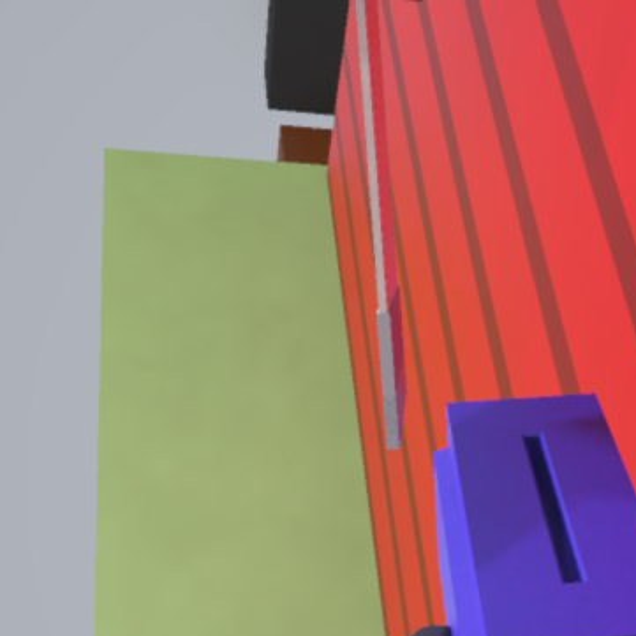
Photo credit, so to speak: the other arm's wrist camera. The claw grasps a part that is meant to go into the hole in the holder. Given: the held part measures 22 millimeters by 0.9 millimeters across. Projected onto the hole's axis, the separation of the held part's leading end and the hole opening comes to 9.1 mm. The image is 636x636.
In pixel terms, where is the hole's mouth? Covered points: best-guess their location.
(551, 499)
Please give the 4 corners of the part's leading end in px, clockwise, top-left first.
(397, 393), (406, 392), (399, 448), (386, 449)
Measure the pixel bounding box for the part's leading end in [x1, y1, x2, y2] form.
[386, 392, 406, 449]
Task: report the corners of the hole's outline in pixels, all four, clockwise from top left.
(524, 434), (539, 433), (583, 579), (564, 581)
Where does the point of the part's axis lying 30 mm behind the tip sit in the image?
(370, 32)
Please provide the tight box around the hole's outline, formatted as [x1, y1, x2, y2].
[524, 433, 583, 581]
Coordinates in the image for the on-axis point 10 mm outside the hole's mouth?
(553, 403)
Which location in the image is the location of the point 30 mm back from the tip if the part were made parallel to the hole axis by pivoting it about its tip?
(370, 38)
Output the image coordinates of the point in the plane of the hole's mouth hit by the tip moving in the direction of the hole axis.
(404, 505)
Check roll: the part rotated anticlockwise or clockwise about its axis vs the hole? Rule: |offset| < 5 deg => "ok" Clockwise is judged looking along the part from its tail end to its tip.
ok
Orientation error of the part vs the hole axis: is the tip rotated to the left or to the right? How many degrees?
Right, 2 deg
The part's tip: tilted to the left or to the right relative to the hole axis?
Right
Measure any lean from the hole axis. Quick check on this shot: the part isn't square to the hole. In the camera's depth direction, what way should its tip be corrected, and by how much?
Away from the camera, 19°
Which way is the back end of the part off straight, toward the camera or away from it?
Away from the camera, by 19°.
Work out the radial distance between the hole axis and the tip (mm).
13.1 mm
